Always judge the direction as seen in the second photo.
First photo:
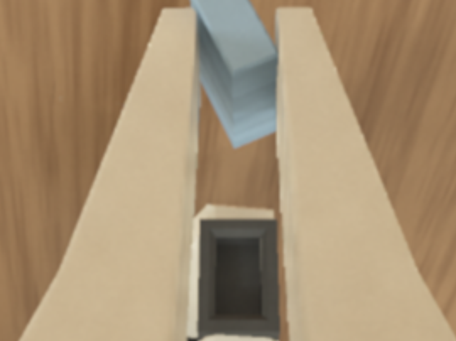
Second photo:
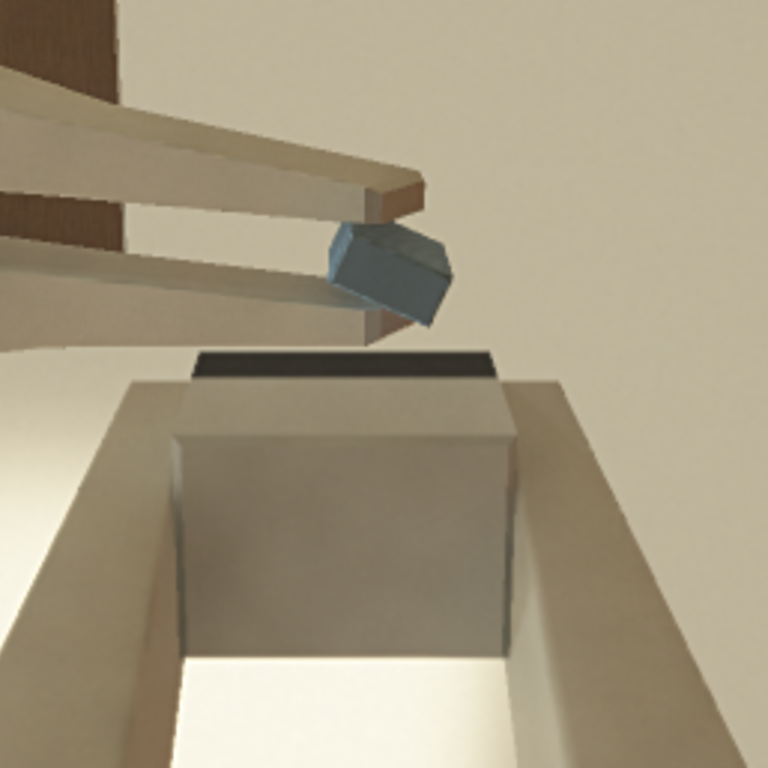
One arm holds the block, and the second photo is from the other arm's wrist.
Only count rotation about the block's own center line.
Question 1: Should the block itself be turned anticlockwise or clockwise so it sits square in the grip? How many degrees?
25° anticlockwise
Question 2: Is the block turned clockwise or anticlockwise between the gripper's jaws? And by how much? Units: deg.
25° clockwise
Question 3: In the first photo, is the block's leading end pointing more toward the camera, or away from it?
Away
